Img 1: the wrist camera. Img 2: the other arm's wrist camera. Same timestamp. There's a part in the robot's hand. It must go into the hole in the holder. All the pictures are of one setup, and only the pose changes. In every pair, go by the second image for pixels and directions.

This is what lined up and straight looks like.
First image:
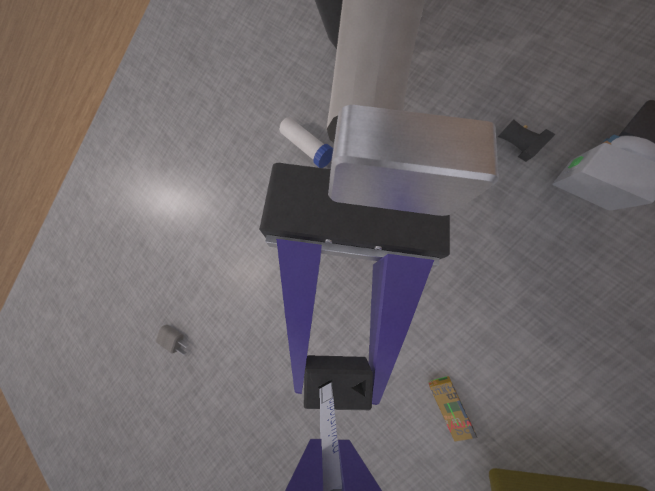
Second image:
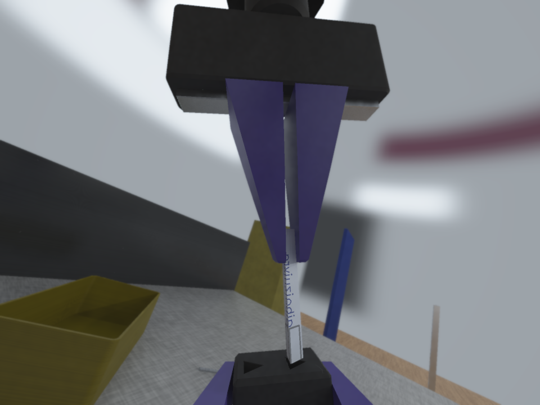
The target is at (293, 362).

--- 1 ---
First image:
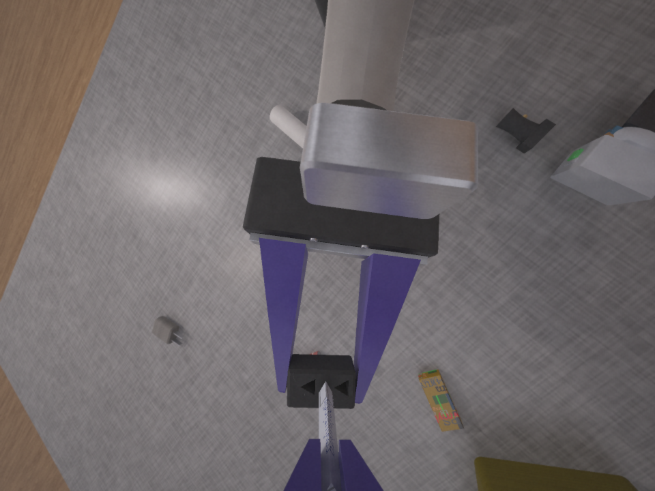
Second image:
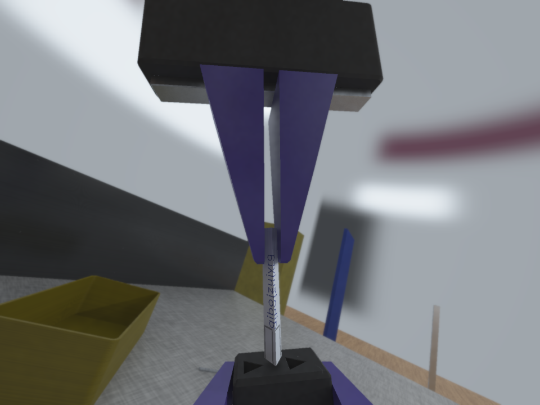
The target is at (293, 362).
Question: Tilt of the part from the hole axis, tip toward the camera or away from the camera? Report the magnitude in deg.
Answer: 3° away
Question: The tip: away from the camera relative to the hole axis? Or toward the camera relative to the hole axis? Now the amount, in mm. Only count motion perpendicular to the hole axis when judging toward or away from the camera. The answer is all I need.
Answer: 2.0 mm toward
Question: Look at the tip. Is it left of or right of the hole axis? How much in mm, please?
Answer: 8.8 mm left
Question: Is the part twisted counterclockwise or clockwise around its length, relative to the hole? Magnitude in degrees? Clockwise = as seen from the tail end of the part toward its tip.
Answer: 32° counterclockwise
